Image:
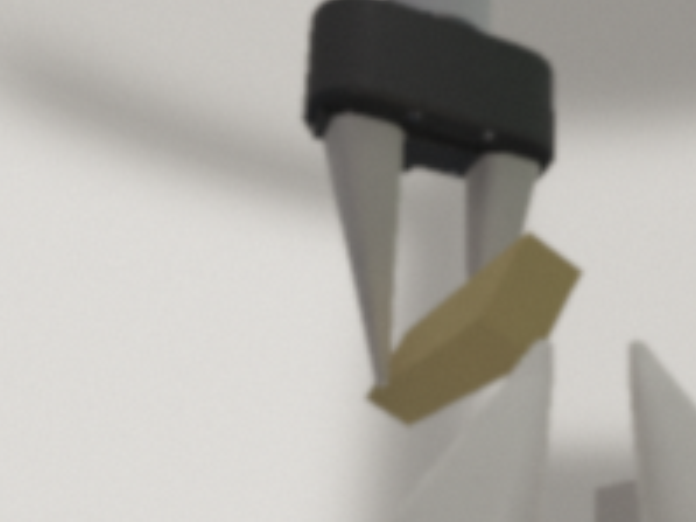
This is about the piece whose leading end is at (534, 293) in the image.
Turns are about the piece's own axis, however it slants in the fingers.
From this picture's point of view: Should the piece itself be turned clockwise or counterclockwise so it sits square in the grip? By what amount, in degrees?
Counterclockwise, 28°
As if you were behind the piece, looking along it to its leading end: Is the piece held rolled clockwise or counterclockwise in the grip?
Counterclockwise
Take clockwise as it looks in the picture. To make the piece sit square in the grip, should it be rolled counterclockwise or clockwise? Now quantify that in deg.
Counterclockwise, 28°
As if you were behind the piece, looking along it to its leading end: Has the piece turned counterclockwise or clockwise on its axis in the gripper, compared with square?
Counterclockwise
